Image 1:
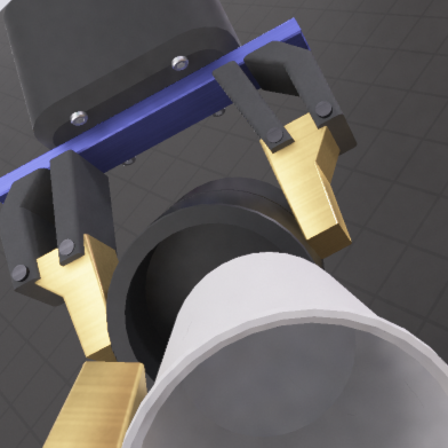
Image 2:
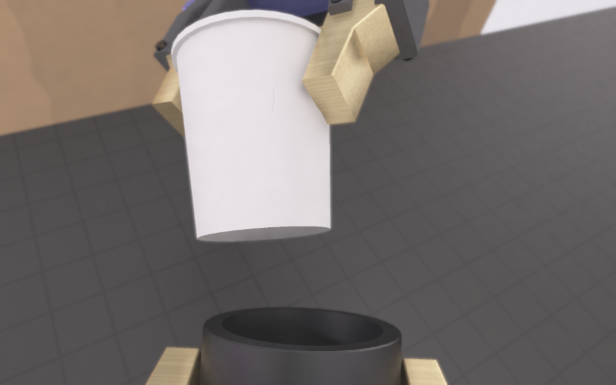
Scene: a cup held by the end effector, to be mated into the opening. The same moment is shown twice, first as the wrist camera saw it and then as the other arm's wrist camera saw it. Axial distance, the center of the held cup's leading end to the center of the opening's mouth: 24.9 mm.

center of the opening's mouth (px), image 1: (216, 315)
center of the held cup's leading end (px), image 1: (266, 346)
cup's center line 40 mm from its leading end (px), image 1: (291, 436)
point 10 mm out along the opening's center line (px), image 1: (211, 328)
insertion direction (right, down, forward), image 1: [0.04, -0.02, 1.00]
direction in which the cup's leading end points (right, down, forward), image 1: [-0.11, -0.03, 0.99]
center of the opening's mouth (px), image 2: (302, 324)
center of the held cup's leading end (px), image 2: (265, 234)
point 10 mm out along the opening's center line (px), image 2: (304, 288)
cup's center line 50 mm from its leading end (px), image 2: (255, 82)
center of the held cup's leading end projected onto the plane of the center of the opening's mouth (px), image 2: (260, 318)
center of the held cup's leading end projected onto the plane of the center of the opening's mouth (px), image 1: (272, 311)
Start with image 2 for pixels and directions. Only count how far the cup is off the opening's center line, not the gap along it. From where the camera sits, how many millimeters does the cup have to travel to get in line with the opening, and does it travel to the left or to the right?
12 mm, to the right
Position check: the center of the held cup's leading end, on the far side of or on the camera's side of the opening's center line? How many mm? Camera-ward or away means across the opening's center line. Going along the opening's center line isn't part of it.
far side, 6 mm
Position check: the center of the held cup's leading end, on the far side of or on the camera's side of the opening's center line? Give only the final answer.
far side
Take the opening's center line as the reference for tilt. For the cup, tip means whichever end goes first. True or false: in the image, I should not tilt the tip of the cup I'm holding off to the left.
False
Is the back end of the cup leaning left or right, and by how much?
Left, 7°
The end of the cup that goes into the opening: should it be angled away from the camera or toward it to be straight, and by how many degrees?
Away from the camera, 5°
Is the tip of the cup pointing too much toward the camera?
Yes
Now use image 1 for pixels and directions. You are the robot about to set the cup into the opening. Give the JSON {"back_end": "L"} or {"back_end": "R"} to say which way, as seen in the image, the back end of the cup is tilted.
{"back_end": "R"}
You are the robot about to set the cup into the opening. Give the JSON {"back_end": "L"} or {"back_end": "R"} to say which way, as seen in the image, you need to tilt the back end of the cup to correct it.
{"back_end": "L"}
